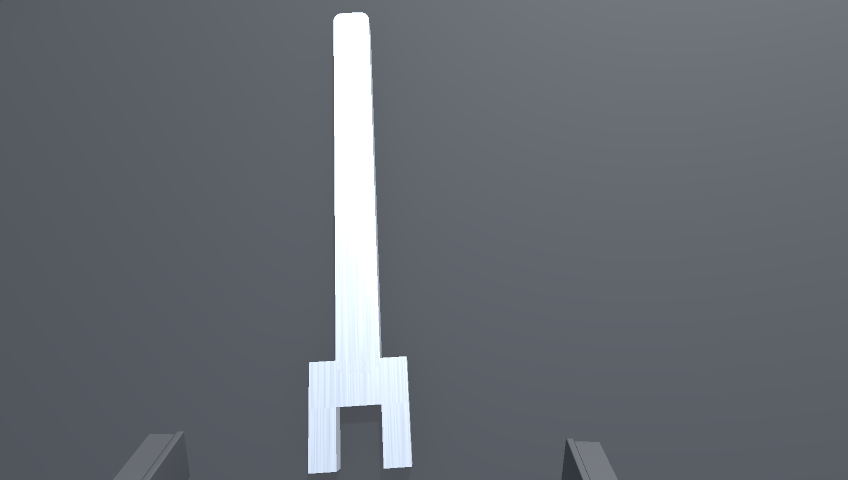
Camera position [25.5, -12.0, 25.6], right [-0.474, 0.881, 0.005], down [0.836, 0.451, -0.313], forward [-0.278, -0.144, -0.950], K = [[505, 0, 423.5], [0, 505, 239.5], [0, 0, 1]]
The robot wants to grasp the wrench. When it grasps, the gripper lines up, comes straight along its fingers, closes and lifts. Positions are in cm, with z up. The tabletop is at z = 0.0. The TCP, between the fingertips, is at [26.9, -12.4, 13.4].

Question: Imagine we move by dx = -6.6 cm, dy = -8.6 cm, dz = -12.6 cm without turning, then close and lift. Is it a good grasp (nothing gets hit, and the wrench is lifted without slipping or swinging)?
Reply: Yes.

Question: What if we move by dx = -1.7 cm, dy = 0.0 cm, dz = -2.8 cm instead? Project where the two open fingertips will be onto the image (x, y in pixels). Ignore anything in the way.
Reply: [268, 386] and [560, 391]

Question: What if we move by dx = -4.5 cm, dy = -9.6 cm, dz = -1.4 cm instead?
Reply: [40, 142] and [316, 147]

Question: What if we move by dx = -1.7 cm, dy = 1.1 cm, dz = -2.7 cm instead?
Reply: [299, 407] and [599, 413]

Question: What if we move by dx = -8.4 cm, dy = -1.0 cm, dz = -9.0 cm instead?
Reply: [375, 240] and [564, 244]

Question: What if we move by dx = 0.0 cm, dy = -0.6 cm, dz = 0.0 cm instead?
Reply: [167, 440] and [540, 447]
